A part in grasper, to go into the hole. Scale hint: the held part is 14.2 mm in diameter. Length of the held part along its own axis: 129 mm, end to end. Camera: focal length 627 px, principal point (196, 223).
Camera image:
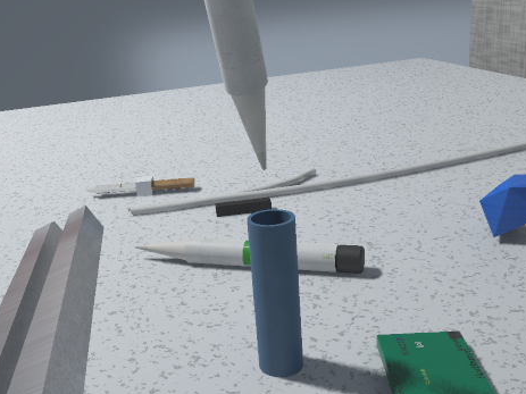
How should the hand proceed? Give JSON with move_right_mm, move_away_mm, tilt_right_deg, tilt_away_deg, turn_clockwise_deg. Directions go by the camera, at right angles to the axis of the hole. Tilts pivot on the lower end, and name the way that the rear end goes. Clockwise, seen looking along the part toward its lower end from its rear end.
{"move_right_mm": 1.1, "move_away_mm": -1.7, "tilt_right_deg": 6, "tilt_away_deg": 17, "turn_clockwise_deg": 0}
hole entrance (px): (270, 217)
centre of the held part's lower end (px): (264, 169)
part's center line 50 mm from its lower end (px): (236, 37)
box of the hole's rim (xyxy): [250, 210, 291, 225]
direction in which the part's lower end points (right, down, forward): [0.24, 0.77, 0.60]
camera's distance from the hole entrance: 23.1 cm
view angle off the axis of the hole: 69°
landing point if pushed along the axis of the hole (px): (267, 216)
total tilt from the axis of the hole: 18°
